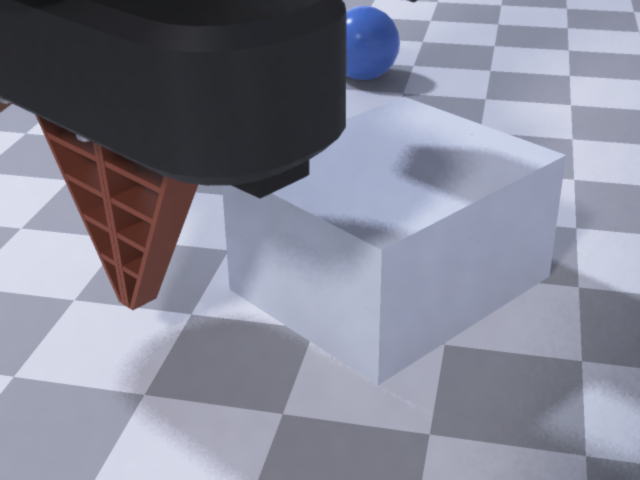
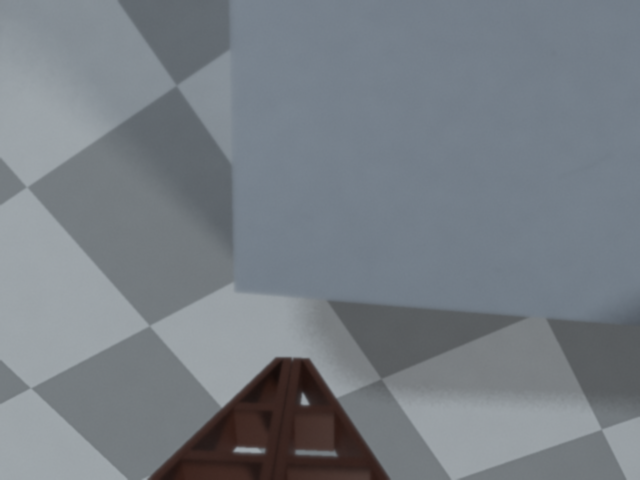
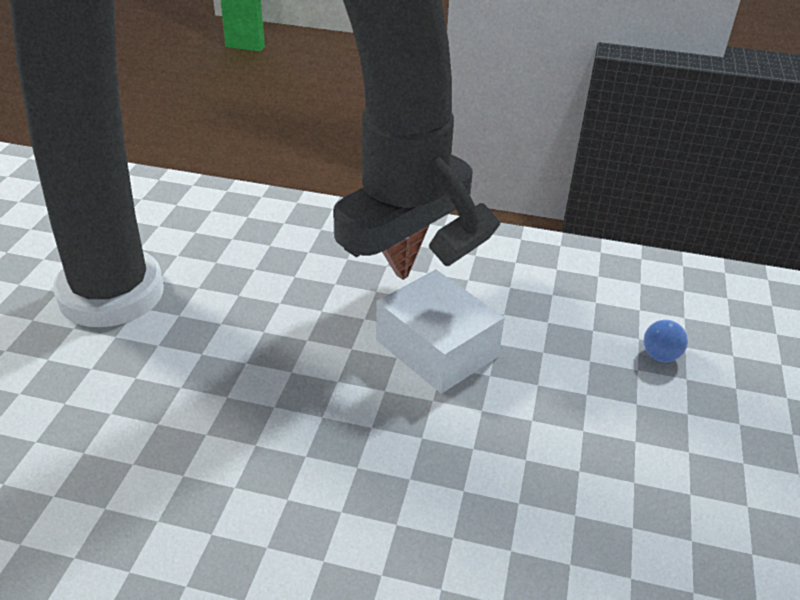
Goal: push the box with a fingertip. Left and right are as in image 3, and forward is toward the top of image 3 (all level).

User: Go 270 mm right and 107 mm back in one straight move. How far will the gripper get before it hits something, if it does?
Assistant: About 34 mm
